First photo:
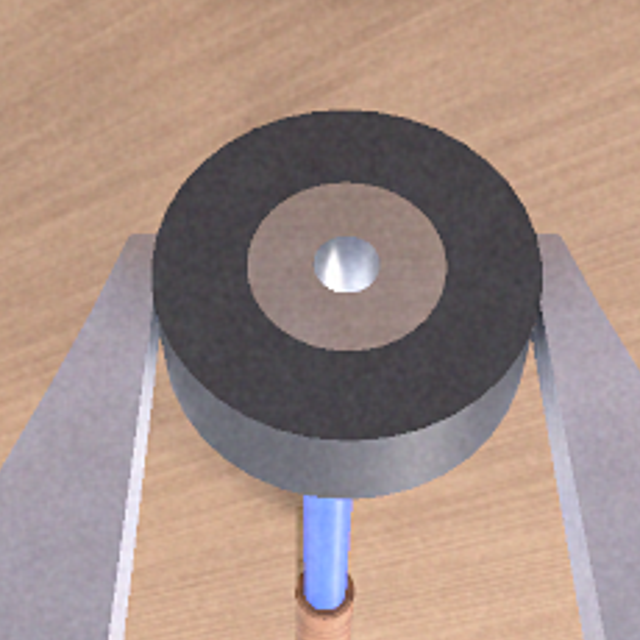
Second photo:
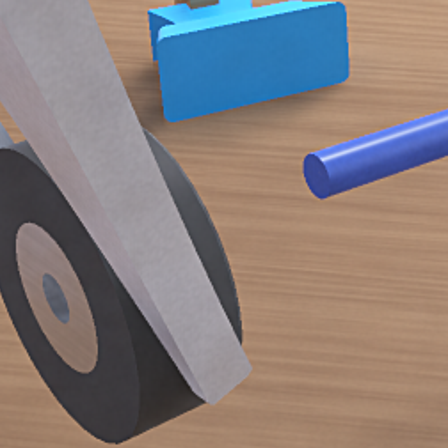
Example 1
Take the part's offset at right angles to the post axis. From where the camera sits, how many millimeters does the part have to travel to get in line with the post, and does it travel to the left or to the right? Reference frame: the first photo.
1 mm, to the left
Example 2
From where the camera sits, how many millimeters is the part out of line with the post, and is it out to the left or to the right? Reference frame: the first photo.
1 mm, to the right
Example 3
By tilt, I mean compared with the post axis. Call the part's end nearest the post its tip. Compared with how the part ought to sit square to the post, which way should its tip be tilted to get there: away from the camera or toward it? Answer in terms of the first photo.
Away from the camera
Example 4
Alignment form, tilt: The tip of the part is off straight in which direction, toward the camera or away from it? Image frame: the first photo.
The tip is off straight by 3.1° toward the camera.
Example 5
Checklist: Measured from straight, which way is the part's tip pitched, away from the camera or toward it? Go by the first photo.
The tip is pitched 3.1° toward the camera.
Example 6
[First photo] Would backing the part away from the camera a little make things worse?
Yes
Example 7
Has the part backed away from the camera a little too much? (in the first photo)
Yes
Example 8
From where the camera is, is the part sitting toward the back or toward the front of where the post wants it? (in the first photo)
back
